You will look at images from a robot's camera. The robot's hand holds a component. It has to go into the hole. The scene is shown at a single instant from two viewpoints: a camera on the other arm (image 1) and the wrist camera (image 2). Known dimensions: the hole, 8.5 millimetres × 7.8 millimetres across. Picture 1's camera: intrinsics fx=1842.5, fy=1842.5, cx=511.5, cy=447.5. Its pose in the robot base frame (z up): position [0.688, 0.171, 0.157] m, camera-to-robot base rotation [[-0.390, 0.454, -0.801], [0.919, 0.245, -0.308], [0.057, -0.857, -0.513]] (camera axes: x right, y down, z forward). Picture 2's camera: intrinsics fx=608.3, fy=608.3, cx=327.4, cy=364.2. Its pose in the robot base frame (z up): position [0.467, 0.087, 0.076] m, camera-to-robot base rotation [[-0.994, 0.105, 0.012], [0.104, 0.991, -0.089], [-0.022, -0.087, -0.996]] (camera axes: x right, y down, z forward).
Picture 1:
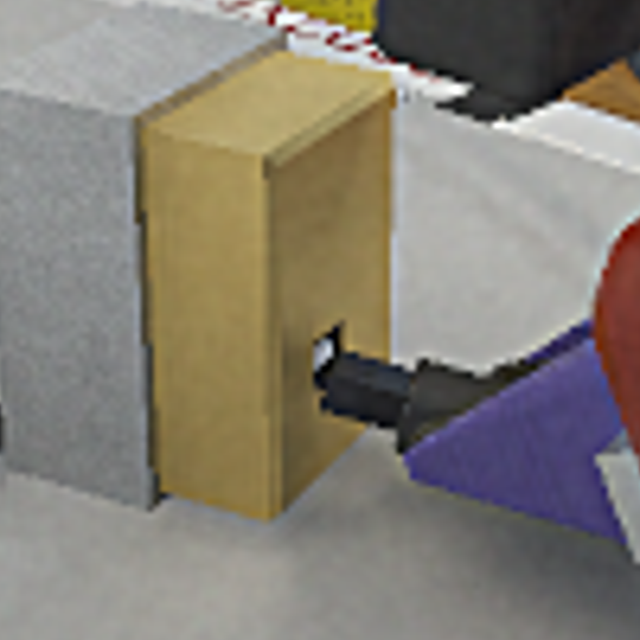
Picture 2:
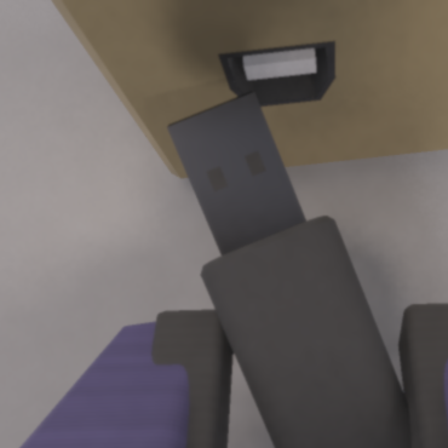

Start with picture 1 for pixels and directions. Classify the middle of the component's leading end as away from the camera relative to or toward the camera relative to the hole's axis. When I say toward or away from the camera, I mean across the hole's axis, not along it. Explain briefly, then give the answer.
Picture 1: tip at [327, 381], hole at [327, 358]
Picture 2: tip at [215, 119], hole at [281, 77]
Let g be the gap along the axis, d the offset away from picture 1's camera, and s the offset downward in picture 1
s ≈ 3.3 mm
In picture 1 it looks 0.8 mm out along the axis: 0.91 g + 0.41 d = 0.8
In picture 2 it looks -6.4 mm across the axis (right is positive): 0.87 d - 0.49 s = -6.4
Solving: g = 3.4 mm, d = -5.5 mm
Final answer: Toward

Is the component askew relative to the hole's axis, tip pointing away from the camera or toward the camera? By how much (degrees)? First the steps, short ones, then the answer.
If it were straight, the component would be seen about 66° from end-on
It's seen about 86° from end-on
Its rear end leans 86 - 66 = 20° away from the camera, so its tip points toward the camera
Final answer: Toward, 20 degrees

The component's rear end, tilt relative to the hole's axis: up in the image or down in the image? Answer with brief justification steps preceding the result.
Tip at [327, 381]
10 mm back along its center line: [392, 399]
If it were straight, that would be at [388, 397]
The difference has a component of 1.8 px down in the image
At about 6.79 px/mm, that's 1.8 / 6.79 = 0.3 mm
Its rear end leans asin(0.3 / 10) = 2° that way, so its tip points up in the image
Final answer: Down

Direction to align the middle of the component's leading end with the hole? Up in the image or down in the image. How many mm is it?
Up, 3.3 mm

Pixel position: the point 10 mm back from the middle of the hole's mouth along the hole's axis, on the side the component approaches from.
[387, 373]

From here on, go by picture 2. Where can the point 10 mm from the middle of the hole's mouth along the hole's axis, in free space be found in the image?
[292, 183]

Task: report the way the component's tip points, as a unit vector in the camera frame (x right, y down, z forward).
[-0.38, -0.92, -0.11]

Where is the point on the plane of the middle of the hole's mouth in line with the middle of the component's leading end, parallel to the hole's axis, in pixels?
[211, 84]

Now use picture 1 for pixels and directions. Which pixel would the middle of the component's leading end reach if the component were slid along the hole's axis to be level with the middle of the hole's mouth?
[307, 375]
